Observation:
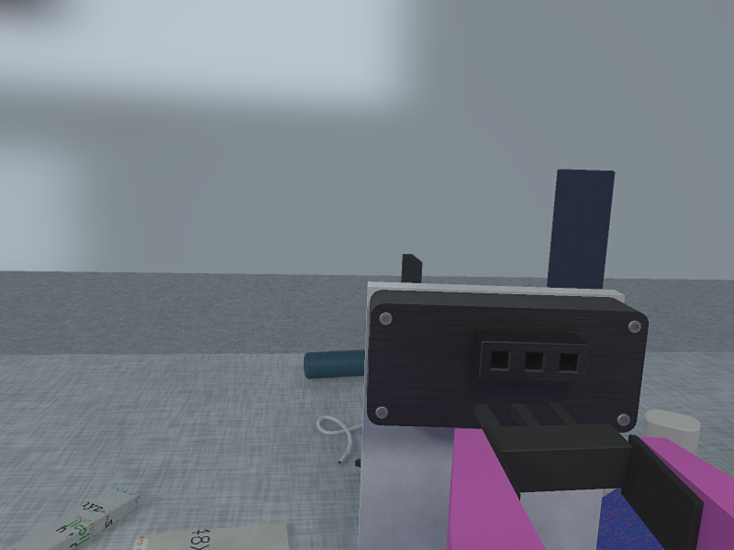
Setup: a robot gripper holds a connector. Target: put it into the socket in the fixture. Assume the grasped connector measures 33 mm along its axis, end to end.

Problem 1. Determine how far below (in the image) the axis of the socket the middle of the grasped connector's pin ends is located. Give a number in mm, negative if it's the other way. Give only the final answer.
8.4
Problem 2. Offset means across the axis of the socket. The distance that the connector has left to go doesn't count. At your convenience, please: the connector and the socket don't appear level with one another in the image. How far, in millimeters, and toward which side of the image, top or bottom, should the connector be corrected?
Toward the top, 8.4 mm
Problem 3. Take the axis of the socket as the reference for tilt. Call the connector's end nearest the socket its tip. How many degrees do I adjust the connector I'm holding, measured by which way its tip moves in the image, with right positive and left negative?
8.2°
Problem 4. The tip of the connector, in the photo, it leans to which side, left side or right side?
left
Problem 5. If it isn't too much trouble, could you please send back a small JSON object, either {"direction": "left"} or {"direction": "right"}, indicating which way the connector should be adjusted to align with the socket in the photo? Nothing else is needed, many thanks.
{"direction": "right"}
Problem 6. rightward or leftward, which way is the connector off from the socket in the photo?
leftward
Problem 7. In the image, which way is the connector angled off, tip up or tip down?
Tip up
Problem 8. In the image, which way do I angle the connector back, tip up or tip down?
Tip down
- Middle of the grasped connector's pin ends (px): (516, 408)
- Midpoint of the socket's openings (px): (534, 362)
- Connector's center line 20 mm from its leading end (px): (543, 443)
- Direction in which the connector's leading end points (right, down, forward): [-0.15, -0.29, 0.95]
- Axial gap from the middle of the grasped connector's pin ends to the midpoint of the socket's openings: 20.4 mm
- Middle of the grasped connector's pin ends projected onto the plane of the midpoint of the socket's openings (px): (502, 385)
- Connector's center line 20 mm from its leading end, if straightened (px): (534, 436)
